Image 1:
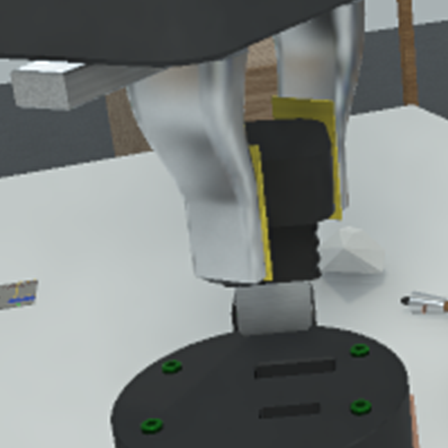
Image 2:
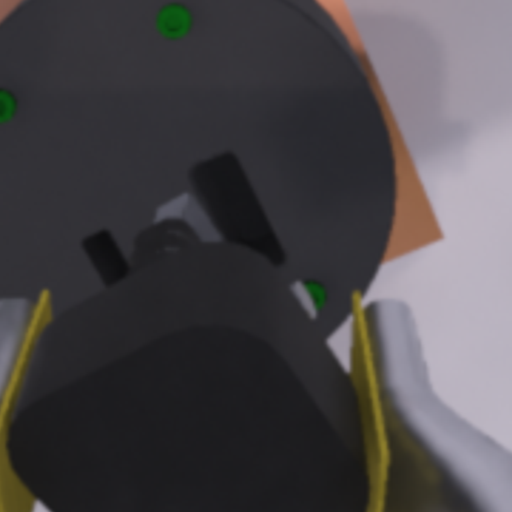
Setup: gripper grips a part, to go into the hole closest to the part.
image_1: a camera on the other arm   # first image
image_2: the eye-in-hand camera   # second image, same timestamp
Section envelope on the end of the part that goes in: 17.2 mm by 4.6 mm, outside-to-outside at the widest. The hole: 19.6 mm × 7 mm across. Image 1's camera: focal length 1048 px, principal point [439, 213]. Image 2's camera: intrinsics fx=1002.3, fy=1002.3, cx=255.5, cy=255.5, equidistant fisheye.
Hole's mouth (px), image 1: [294, 367]
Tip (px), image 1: [275, 328]
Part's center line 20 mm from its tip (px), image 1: [269, 251]
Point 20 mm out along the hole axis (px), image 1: [286, 291]
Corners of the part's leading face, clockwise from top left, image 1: [242, 327], [307, 321], [308, 329], [242, 336]
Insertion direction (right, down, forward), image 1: [0.06, 0.94, 0.34]
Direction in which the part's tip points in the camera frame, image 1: [0.01, 0.93, 0.37]
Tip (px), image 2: [208, 244]
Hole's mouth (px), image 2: [240, 217]
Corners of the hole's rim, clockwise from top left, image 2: [188, 170], [233, 150], [289, 263], [246, 281]
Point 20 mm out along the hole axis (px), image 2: [240, 280]
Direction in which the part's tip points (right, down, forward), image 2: [0.00, -0.48, 0.88]
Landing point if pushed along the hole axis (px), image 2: [210, 208]
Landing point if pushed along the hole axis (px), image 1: [280, 374]
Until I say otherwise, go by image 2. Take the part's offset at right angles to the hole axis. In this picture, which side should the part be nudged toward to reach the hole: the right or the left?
It should be nudged toward the right.
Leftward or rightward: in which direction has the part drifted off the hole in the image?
Leftward
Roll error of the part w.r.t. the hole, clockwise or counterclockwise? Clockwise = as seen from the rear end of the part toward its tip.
Counterclockwise
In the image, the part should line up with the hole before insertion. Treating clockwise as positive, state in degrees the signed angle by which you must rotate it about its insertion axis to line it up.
+6°
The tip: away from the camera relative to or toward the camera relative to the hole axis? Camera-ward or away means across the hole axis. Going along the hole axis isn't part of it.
Toward
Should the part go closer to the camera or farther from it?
Farther
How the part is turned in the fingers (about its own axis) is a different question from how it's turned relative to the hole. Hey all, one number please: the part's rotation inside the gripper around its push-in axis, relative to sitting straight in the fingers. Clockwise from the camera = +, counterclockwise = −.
-31°
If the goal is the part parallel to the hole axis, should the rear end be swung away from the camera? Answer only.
No
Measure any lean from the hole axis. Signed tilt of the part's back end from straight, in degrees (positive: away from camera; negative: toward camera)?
+3°
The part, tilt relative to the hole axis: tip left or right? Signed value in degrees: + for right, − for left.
1
